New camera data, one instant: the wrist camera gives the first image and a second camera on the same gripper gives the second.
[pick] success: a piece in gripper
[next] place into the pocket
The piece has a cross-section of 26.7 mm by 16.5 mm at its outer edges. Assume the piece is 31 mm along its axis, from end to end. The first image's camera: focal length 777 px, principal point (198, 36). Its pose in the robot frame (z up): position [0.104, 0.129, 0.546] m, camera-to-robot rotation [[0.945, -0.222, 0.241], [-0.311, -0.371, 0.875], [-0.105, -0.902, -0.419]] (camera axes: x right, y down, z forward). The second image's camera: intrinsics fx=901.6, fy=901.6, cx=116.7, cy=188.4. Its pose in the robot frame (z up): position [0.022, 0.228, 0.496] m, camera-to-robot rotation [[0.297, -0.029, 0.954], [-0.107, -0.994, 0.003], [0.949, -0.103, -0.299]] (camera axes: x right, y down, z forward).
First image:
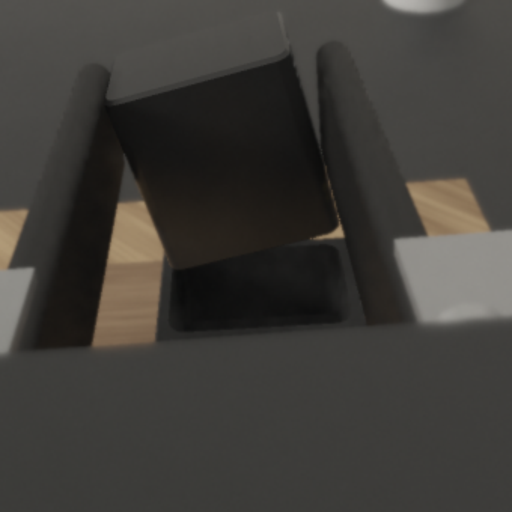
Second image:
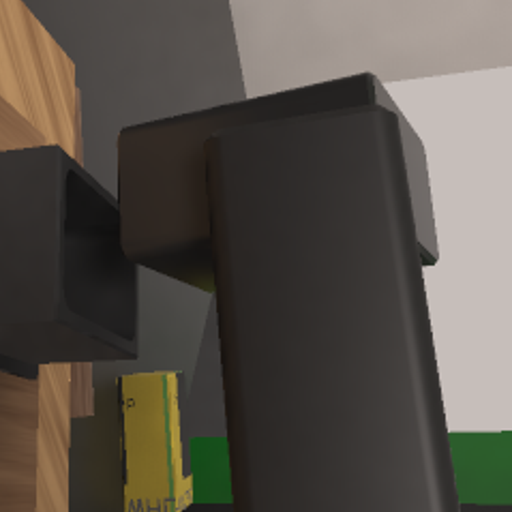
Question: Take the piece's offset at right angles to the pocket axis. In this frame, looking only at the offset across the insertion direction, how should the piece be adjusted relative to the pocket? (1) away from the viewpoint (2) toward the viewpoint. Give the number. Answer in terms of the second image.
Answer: 2

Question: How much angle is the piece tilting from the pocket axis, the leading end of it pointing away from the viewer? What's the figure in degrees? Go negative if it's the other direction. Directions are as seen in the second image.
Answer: 11

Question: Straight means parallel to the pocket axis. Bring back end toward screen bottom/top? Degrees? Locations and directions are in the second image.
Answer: Toward screen bottom, 4°

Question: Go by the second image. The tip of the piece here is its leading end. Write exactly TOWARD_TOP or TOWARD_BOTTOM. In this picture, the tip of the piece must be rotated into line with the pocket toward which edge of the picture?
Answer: TOWARD_TOP

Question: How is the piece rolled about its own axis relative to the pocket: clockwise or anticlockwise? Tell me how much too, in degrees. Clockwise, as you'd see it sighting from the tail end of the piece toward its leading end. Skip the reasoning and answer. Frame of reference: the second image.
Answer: anticlockwise, 1°

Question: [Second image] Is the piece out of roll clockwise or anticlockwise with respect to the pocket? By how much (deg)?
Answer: anticlockwise, 1°

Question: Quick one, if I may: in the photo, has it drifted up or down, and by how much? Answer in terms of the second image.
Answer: Up, 5.1 mm

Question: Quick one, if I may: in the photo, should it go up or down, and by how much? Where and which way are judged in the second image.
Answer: Down, 5.1 mm
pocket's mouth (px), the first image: (257, 285)
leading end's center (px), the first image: (252, 220)
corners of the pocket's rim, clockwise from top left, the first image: (173, 253), (338, 243), (354, 322), (167, 333)
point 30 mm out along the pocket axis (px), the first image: (241, 122)
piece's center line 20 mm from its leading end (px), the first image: (215, 115)
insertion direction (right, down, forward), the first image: [0.10, 0.90, 0.42]
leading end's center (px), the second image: (166, 216)
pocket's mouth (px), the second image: (103, 261)
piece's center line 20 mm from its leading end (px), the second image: (317, 190)
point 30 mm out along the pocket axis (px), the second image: (339, 241)
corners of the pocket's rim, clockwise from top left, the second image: (65, 163), (134, 225), (135, 344), (63, 307)
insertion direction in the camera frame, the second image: [-0.95, 0.10, 0.30]
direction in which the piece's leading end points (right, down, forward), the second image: [-0.87, 0.17, 0.46]
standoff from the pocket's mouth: 8.6 mm
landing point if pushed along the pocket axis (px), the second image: (103, 222)
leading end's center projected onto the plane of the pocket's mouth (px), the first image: (256, 262)
